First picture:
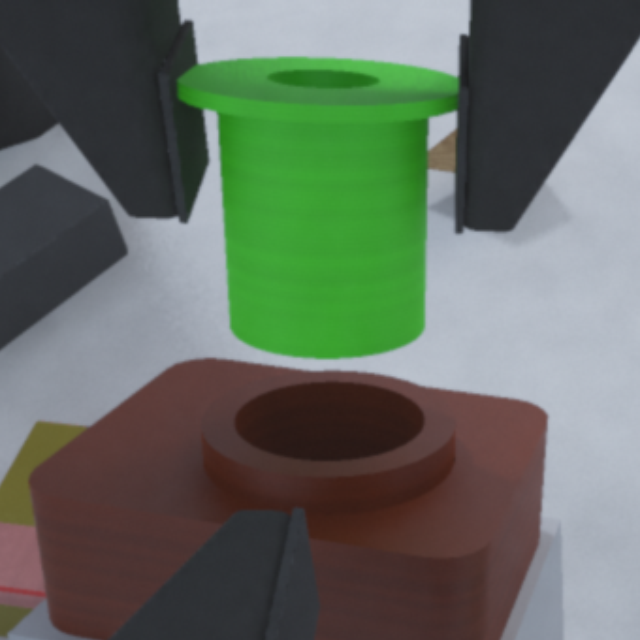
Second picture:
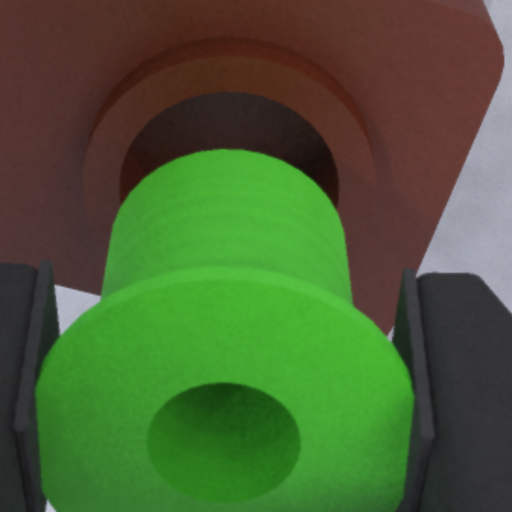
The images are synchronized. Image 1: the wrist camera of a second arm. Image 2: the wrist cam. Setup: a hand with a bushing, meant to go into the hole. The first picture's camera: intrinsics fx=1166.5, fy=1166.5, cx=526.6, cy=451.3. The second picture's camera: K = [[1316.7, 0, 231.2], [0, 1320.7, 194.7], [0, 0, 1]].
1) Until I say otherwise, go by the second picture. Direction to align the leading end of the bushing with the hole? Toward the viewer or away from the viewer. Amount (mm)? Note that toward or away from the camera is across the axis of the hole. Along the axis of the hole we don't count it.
away, 0.1 mm
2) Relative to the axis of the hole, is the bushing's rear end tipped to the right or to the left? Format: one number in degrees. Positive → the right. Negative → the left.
0
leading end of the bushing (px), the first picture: (328,323)
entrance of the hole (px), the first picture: (330,418)
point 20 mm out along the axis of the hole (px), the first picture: (327,284)
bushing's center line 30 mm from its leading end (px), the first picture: (324,99)
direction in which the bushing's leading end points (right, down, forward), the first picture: [-0.06, 0.89, 0.44]
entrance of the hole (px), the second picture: (229,192)
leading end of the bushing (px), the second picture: (227,254)
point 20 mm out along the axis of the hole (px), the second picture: (227,282)
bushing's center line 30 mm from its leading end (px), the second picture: (224,426)
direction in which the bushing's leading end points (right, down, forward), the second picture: [0.01, -0.49, 0.87]
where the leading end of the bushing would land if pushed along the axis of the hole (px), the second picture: (229,191)
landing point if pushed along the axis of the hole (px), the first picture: (330,418)
